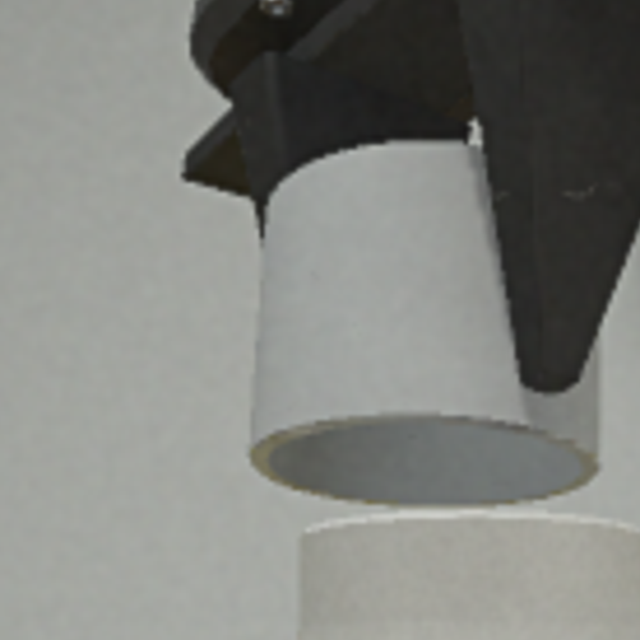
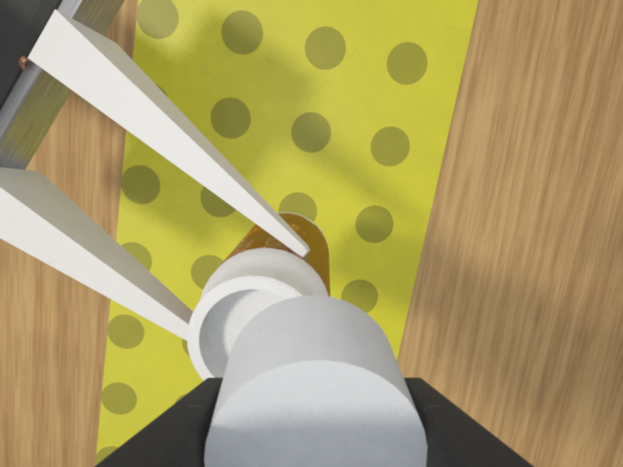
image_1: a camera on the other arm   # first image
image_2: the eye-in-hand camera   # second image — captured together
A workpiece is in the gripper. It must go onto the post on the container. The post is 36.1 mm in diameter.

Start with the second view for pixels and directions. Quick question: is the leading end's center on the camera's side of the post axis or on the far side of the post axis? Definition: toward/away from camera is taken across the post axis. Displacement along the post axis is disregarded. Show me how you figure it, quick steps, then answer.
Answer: The second view: leading end at [311, 373], post at [254, 343]
The first view: leading end at [424, 468], post at [473, 533]
Let g be the gap along the axis, d the offset away from the second view's camera, and s the offset to the right in the second view
s ≈ 15.7 mm
In the second view it looks 2.4 mm out along the axis: 0.4 g + 0.91 d - 0.13 s = 2.4
In the first view it looks 7.6 mm out along the axis: 0.99 g - 0.05 d - 0.11 s = 7.6
Solving: g = 9.5 mm, d = 0.7 mm
Answer: Far side
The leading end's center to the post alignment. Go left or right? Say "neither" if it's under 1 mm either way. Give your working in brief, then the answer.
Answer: Leading end at [311, 373], post at [254, 343]
Gap along the axis ≈ 9.4 mm
Pushed straight on, it lands at [312, 357]
Its miss has a component of 59.6 px right
Scale that way ≈ 3.8 px/mm
Offset = 59.6 / 3.8 = 15.7 mm
Answer: Left
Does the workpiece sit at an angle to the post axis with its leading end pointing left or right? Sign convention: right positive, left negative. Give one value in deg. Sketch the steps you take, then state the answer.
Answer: Leading end at [311, 373]
30 mm back along its center line: [316, 455]
If it were straight, that would be at [307, 445]
The difference has a component of 10.9 px right
At about 5.34 px/mm, that's 10.9 / 5.34 = 2.0 mm
Its back end leans asin(2.0 / 30) = 4° that way, so its leading end points left
Answer: -4
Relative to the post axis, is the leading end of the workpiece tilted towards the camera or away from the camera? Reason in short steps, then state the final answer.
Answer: If it were straight, the workpiece would be seen about 26° from end-on
It's seen about 30° from end-on
Its back end leans 30 - 26 = 4° away from the camera, so its leading end points towards the camera
Answer: Towards
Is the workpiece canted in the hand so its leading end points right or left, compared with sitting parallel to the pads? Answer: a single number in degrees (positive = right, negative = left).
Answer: -2
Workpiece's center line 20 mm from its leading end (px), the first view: [429, 309]
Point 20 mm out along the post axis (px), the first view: [473, 346]
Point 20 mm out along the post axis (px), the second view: [242, 378]
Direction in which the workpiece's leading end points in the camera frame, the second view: [-0.03, -0.25, 0.97]
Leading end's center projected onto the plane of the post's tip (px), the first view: [424, 548]
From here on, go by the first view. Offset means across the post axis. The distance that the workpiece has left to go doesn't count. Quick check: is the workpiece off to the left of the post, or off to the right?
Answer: It's off to the left.
